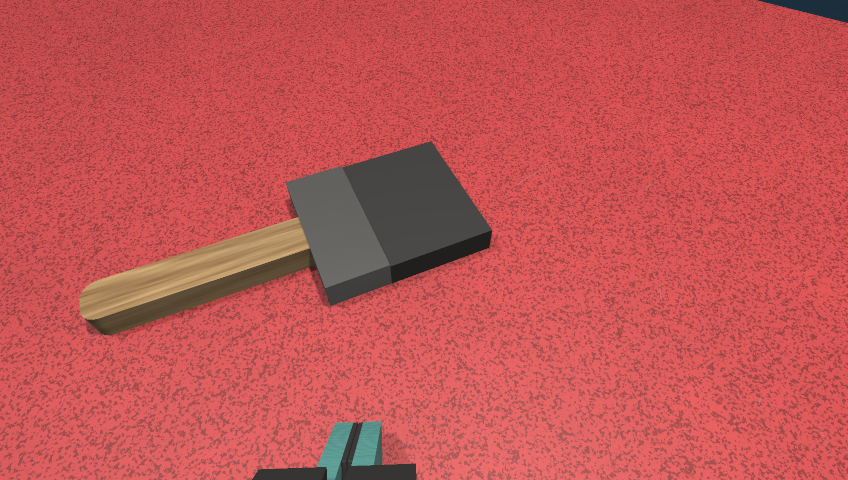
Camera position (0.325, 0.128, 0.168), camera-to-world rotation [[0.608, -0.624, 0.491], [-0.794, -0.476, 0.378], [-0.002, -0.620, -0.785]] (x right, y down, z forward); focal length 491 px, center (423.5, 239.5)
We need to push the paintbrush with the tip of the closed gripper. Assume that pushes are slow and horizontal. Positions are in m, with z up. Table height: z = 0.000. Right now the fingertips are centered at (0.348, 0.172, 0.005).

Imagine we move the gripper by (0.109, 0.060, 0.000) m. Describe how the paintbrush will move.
It slides, and turns counterclockwise by about 30° (seen from above).

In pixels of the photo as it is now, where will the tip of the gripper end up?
(420, 172)

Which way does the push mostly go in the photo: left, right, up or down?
up

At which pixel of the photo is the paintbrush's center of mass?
(330, 233)

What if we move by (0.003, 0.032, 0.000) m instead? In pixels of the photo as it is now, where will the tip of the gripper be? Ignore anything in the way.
(295, 377)

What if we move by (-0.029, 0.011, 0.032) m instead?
(233, 474)
